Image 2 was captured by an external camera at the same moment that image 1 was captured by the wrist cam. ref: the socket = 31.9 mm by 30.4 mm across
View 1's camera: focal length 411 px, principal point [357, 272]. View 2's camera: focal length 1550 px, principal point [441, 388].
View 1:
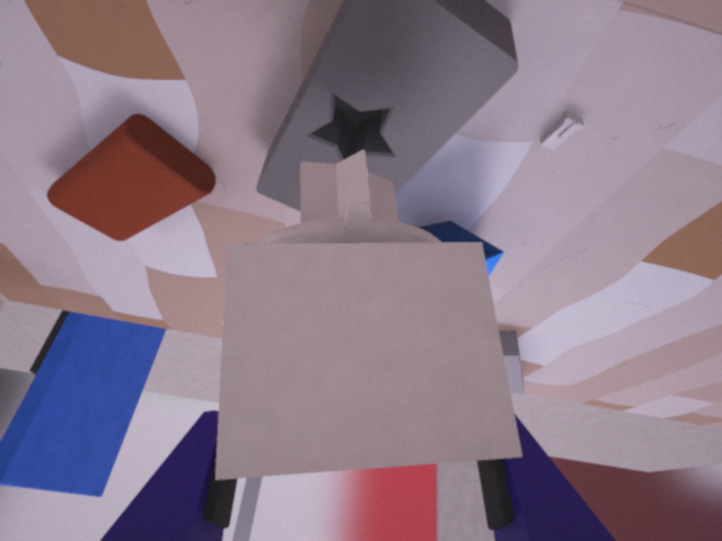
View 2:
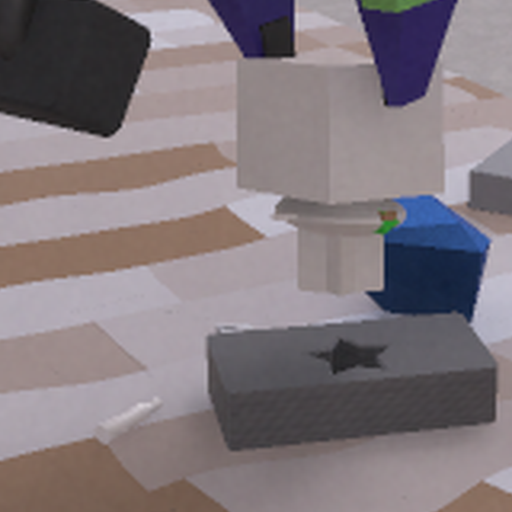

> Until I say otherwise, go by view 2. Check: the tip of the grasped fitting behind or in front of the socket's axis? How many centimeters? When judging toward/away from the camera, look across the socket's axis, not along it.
0.4 cm in front
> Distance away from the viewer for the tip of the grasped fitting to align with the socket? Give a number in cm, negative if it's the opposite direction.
+0.4
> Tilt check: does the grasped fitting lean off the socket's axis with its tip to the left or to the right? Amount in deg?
1° right
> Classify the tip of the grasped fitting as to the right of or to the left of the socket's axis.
left
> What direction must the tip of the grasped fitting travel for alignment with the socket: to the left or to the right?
right
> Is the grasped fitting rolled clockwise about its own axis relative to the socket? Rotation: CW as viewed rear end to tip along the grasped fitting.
no
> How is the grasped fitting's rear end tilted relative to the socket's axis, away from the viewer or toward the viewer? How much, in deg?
13° away
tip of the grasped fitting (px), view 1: [342, 180]
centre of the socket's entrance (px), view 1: [354, 134]
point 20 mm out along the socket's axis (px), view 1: [347, 173]
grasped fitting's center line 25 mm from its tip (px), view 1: [347, 250]
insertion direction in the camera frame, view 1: [0.11, -0.84, 0.53]
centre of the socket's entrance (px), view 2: [350, 354]
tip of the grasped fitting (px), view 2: [341, 288]
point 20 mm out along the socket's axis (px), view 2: [350, 306]
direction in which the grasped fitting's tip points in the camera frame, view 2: [-0.01, 0.97, 0.25]
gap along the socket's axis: 2.9 cm
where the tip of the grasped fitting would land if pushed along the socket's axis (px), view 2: [340, 359]
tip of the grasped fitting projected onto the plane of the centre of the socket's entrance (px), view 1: [353, 122]
